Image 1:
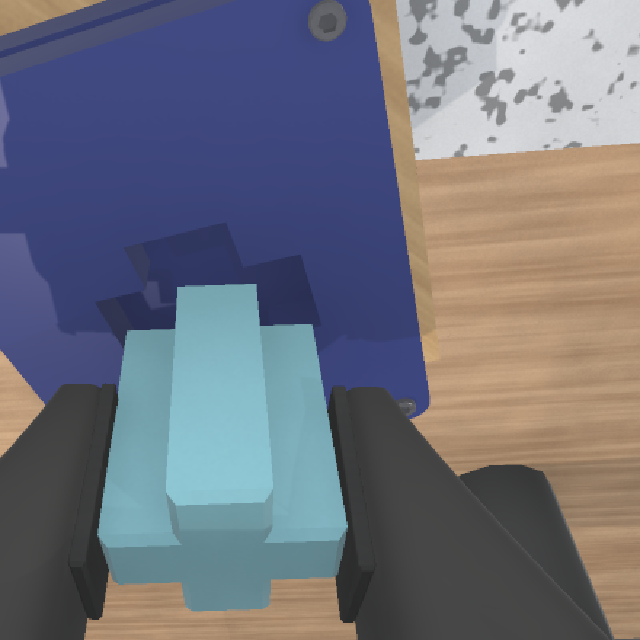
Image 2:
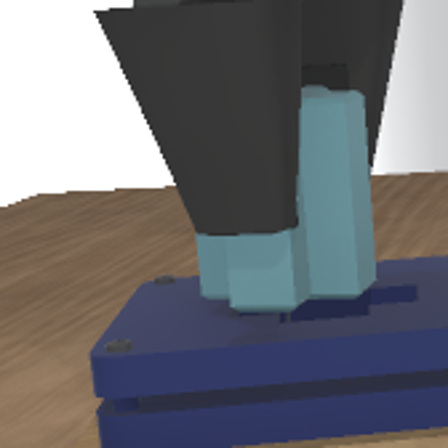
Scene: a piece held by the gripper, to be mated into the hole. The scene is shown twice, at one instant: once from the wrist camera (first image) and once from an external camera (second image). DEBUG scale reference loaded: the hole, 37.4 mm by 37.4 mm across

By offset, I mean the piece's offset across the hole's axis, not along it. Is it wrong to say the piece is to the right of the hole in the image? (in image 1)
No
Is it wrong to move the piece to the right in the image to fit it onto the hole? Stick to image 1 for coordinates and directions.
Yes
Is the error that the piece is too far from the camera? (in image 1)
Yes
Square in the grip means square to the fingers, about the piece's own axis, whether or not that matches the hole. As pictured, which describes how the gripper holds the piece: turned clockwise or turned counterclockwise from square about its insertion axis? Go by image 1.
It's held turned counterclockwise from square.
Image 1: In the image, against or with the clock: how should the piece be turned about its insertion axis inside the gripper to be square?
with the clock
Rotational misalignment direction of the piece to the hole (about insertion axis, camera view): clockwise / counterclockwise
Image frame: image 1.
clockwise
